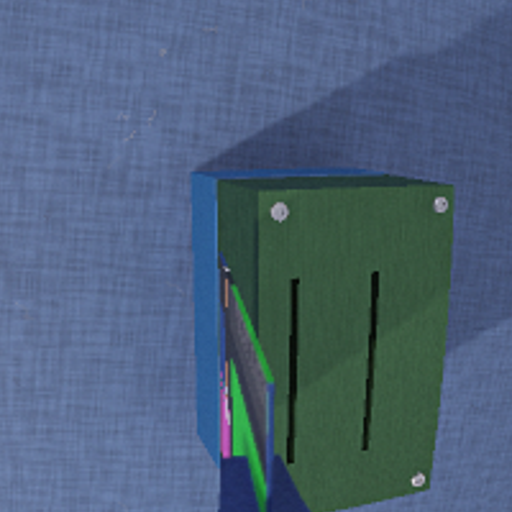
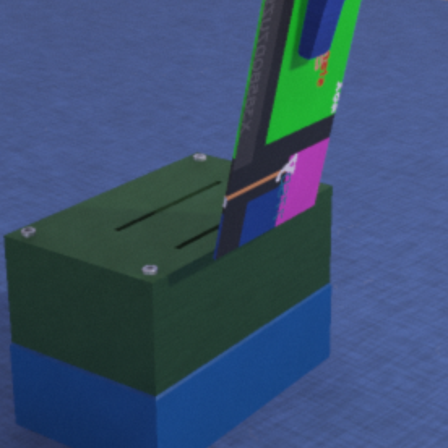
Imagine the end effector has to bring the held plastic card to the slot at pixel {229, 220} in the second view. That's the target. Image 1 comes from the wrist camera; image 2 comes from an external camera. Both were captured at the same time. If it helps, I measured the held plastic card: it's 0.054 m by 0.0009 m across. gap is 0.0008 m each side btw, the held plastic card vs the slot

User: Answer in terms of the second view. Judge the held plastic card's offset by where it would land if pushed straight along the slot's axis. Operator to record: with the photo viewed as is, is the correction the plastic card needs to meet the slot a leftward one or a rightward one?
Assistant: Leftward
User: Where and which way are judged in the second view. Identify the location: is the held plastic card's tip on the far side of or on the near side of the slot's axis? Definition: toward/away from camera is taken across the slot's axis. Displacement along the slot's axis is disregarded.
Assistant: Near side
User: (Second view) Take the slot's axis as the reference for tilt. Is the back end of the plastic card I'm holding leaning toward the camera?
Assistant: Yes.
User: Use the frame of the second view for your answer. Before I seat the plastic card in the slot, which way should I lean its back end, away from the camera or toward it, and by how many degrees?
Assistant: Away from the camera, by 7 degrees.
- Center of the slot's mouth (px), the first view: (293, 376)
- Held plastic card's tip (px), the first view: (222, 356)
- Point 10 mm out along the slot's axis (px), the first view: (307, 388)
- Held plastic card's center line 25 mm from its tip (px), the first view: (230, 393)
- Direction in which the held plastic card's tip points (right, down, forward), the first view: [-0.02, -0.23, 0.97]
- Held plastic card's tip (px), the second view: (266, 230)
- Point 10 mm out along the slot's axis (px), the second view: (229, 192)
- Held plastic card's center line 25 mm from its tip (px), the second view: (281, 161)
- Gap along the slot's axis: 5 mm
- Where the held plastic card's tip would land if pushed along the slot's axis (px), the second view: (266, 246)
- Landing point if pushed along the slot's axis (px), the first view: (216, 349)
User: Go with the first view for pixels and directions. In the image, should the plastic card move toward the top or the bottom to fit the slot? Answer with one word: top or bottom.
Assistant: bottom
